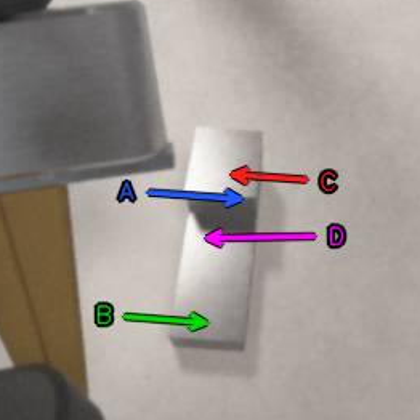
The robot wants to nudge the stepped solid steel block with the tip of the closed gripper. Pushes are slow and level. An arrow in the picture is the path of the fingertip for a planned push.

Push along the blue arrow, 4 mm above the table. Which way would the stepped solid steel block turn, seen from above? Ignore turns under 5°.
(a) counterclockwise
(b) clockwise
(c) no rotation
b
